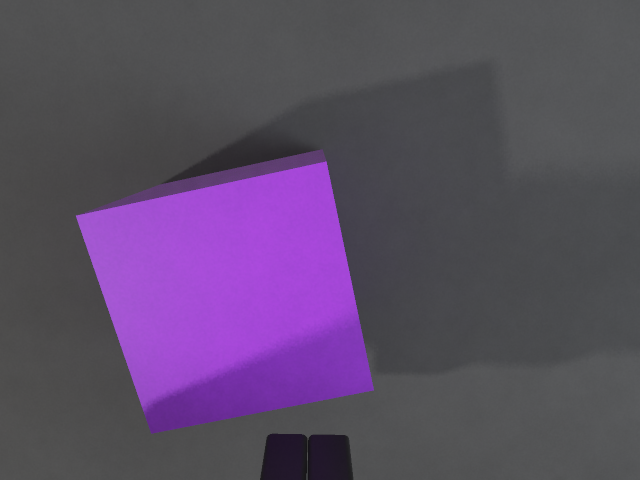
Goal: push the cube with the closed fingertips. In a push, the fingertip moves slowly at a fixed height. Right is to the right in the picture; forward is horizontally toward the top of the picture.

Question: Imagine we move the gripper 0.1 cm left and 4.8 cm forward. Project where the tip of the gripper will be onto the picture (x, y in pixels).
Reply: (304, 304)

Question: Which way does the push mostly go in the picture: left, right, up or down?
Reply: up

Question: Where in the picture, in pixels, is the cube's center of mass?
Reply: (249, 270)

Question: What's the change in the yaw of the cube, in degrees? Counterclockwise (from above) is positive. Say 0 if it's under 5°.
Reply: 14
